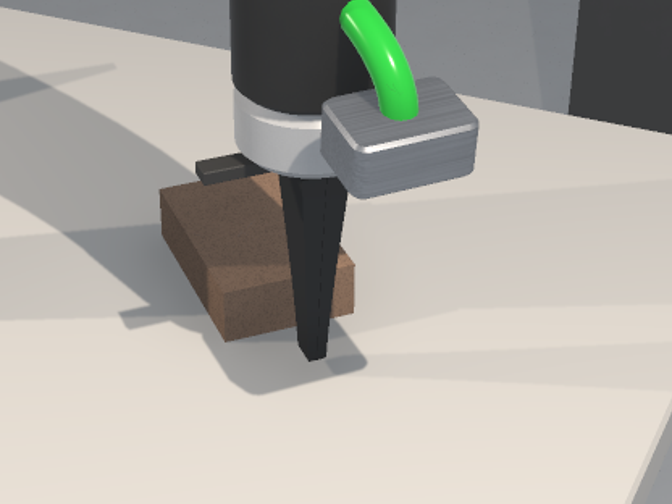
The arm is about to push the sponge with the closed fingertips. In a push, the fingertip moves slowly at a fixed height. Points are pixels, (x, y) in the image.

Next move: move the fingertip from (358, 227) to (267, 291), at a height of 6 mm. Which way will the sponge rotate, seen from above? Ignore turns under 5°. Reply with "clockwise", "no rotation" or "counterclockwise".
clockwise
